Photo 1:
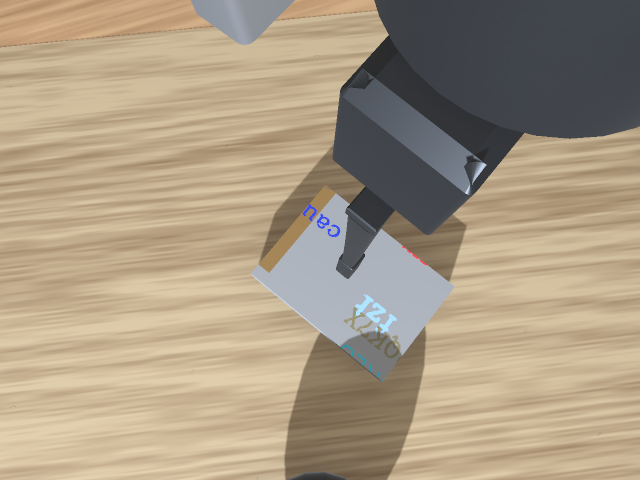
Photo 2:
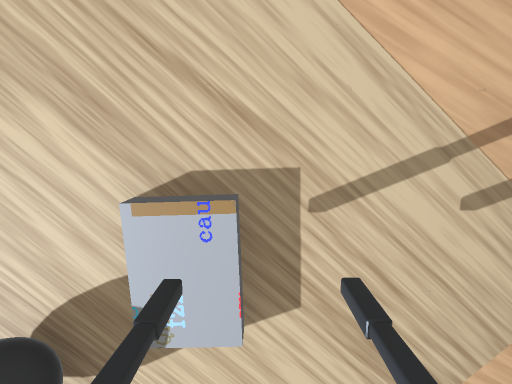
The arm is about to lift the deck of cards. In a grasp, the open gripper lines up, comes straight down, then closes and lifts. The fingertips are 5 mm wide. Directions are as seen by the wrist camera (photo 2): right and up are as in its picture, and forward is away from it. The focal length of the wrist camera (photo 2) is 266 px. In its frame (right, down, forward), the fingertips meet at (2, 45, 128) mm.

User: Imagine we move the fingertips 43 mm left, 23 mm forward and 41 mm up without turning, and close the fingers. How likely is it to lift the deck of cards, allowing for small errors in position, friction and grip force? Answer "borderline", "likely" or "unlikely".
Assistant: borderline

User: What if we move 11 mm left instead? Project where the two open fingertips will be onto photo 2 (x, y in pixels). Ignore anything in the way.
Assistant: (160, 286) and (317, 285)

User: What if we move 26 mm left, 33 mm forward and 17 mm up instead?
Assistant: (154, 240) and (280, 238)

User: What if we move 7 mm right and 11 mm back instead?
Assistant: (190, 295) and (363, 294)

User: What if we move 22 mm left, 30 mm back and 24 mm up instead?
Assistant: (100, 250) and (306, 248)

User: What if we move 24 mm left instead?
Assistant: (133, 286) and (290, 285)

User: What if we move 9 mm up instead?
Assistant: (182, 267) and (340, 266)
